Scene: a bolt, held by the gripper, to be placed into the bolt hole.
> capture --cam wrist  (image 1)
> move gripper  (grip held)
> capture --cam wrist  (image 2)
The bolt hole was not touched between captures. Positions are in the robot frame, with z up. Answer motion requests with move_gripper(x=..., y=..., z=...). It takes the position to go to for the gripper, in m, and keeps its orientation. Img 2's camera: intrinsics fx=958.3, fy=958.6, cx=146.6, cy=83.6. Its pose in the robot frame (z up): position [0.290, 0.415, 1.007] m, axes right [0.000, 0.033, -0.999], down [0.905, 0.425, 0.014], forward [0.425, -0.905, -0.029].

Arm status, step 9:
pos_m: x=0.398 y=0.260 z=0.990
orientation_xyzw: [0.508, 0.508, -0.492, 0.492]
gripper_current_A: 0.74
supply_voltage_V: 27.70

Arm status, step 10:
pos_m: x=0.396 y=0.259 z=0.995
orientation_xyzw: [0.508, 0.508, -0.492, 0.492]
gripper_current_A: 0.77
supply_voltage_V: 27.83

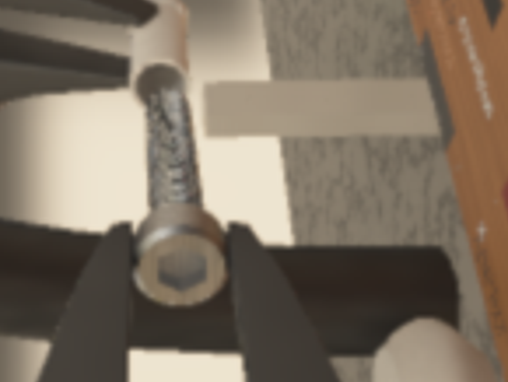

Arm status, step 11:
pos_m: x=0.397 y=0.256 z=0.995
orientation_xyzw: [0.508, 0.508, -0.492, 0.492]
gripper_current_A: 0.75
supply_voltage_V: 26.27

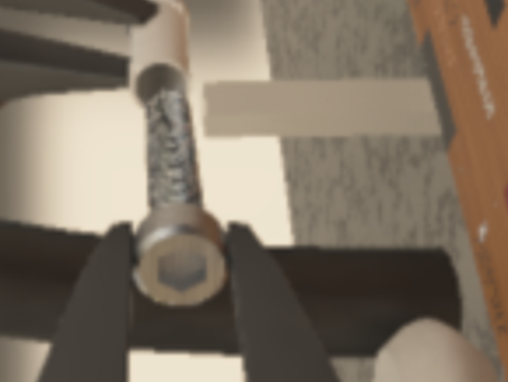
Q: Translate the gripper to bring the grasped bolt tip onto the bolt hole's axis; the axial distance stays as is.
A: move_gripper(x=0.395, y=0.256, z=0.997)
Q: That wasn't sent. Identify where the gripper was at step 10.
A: x=0.396 y=0.259 z=0.995
